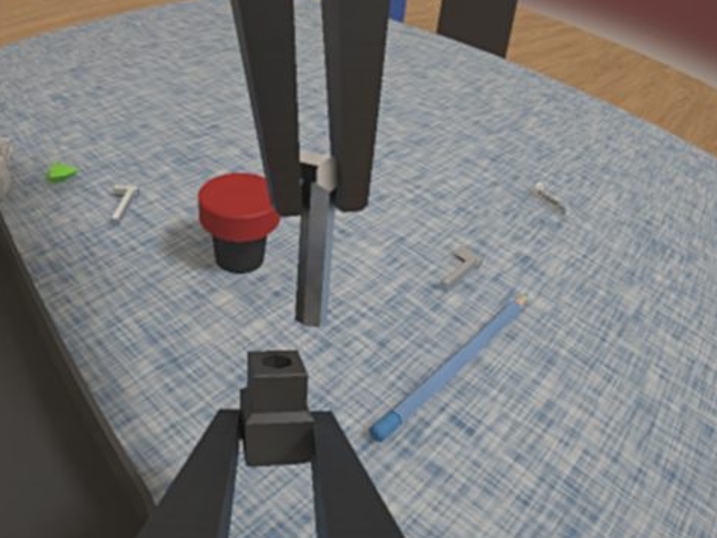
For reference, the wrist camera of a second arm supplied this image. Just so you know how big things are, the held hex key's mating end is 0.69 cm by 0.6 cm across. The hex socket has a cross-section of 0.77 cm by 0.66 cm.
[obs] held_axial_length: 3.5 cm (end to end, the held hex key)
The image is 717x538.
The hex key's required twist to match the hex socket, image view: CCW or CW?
CW
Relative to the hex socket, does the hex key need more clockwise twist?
Yes.
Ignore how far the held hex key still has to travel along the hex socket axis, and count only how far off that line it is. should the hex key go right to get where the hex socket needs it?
no
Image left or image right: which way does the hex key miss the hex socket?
Image right
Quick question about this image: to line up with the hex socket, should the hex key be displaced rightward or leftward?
It should be displaced leftward.
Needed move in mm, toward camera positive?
-2 mm
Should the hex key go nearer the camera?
No
